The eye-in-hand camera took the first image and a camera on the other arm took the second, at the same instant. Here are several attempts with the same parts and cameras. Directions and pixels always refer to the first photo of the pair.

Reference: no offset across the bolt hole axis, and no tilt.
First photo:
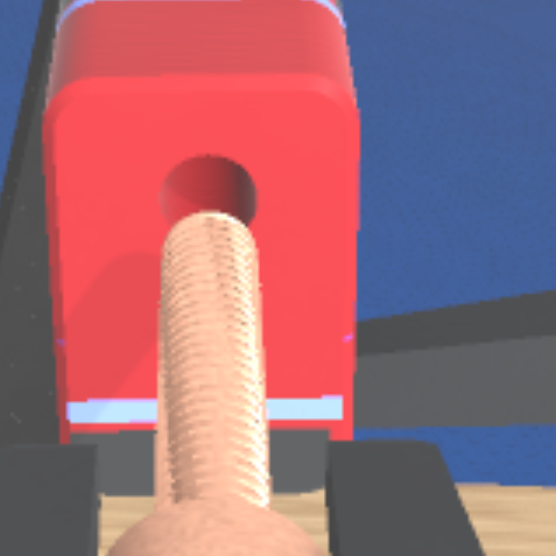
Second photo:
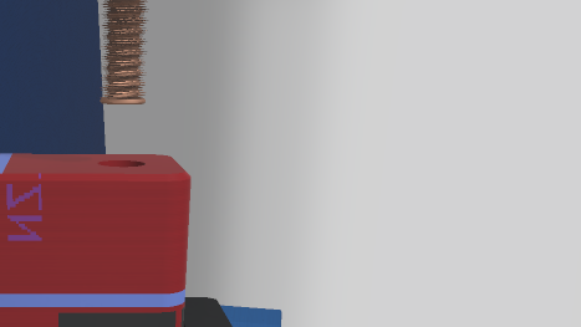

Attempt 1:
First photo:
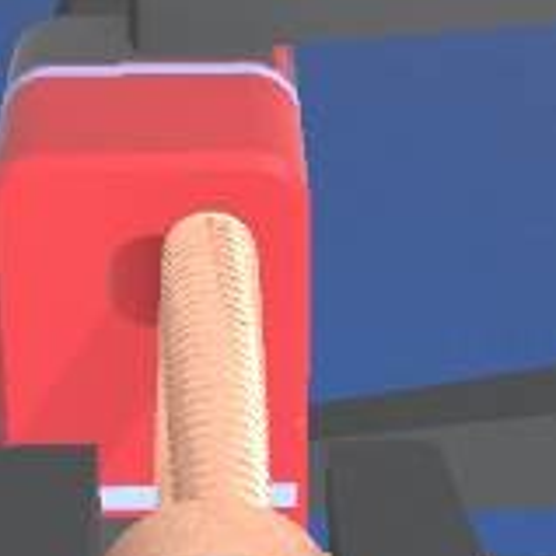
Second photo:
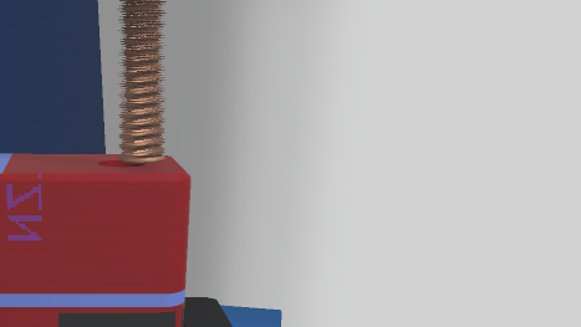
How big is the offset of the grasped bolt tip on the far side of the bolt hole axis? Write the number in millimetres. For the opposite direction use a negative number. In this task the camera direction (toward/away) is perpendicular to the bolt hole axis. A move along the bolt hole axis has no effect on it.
-2
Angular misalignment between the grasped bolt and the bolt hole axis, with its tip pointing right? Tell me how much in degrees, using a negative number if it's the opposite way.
-0.1
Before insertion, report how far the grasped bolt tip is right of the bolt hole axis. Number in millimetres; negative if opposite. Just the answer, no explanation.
3
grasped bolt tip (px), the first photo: [209, 252]

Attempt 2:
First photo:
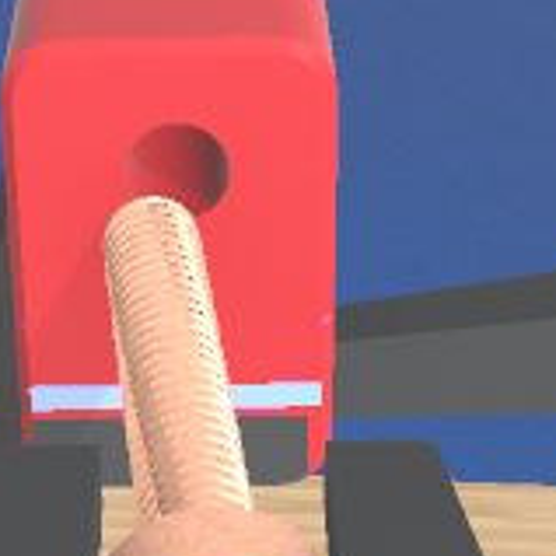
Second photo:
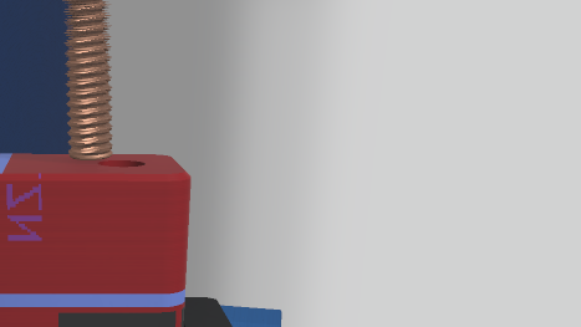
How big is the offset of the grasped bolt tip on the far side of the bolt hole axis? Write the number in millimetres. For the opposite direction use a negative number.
4
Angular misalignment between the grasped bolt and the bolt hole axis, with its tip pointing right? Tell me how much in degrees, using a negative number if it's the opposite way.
-5.3
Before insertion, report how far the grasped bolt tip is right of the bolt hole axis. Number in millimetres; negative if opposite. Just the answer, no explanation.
-2
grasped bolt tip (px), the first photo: [150, 237]

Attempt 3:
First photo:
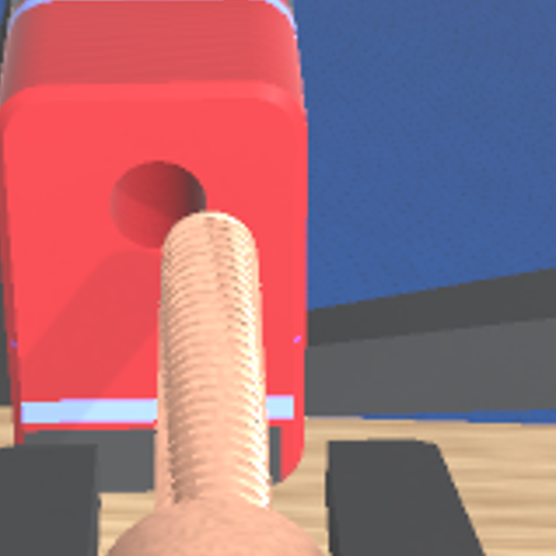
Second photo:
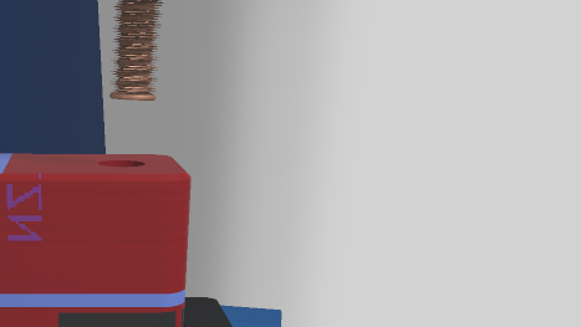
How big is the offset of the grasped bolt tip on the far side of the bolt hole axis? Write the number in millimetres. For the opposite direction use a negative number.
-1
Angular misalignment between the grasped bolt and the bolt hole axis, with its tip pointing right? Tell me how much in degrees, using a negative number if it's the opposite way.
0.4
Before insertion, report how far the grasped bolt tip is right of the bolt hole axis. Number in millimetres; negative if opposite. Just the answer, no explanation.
3
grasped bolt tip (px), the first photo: [209, 252]
